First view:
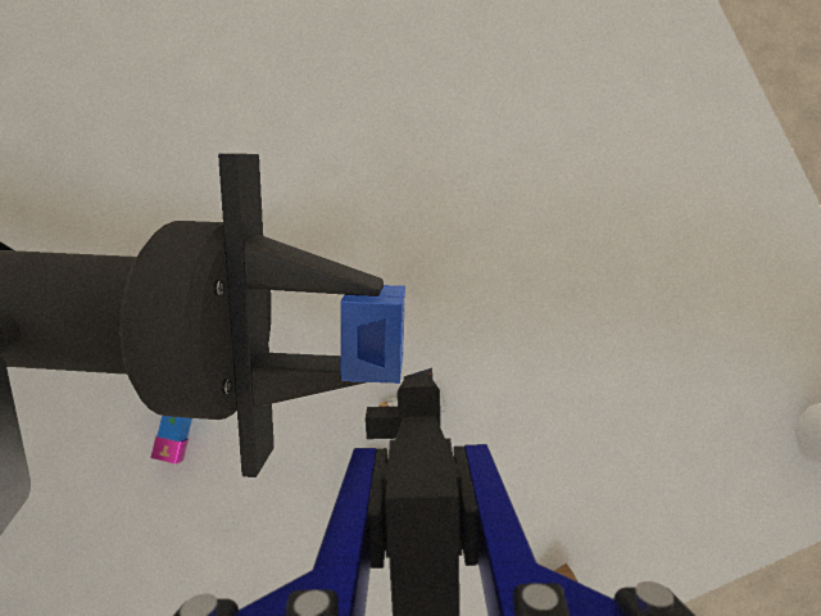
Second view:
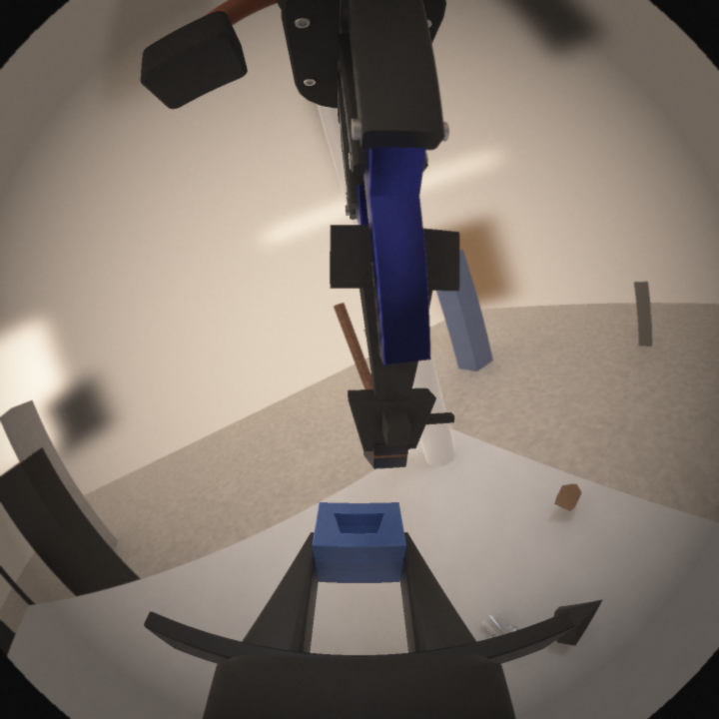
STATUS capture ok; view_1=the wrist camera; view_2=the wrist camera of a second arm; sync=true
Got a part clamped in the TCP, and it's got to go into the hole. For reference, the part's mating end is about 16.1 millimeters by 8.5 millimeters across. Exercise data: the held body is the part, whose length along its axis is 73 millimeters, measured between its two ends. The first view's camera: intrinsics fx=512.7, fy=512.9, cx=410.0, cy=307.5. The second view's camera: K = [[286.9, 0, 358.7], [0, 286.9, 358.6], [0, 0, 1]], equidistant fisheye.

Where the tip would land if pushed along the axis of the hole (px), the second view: (386, 490)
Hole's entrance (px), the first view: (370, 343)
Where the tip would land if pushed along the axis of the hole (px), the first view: (419, 373)
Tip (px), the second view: (387, 461)
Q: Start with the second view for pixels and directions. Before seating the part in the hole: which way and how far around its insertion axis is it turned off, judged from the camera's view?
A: counterclockwise 4°
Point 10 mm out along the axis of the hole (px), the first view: (367, 355)
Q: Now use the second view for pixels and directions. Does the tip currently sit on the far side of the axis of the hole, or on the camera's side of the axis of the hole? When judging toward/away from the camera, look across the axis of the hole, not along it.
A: Far side
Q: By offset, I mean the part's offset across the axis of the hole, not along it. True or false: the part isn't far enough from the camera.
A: False
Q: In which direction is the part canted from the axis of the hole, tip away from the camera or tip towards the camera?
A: Towards
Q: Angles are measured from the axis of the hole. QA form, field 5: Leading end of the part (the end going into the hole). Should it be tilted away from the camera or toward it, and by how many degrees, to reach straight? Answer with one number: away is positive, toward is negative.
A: 2°
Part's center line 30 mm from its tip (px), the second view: (391, 377)
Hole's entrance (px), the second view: (359, 522)
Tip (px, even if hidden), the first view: (418, 391)
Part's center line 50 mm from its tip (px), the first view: (422, 497)
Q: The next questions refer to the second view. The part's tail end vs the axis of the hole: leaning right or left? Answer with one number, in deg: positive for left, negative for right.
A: 0
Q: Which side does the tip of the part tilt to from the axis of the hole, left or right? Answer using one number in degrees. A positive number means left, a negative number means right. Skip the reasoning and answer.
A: 0
